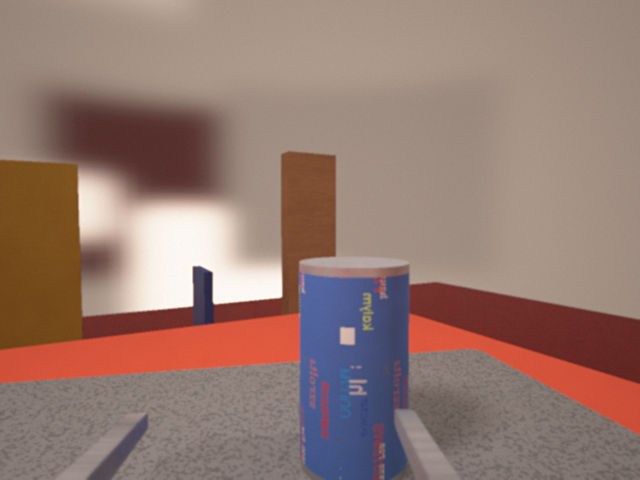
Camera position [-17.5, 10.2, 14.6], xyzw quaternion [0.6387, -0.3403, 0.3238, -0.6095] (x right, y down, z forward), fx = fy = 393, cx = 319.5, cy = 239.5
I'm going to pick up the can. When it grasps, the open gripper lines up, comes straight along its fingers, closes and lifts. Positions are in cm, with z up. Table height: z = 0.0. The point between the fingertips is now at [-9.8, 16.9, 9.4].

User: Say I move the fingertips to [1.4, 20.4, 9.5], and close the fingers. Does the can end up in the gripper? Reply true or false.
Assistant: false

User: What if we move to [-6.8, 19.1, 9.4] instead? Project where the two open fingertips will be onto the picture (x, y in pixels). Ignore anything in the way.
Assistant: [189, 370] and [371, 368]

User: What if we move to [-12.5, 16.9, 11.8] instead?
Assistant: [24, 361] and [343, 358]

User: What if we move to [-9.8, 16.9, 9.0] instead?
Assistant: [148, 436] and [394, 433]

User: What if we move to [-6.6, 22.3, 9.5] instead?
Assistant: [143, 348] and [303, 347]
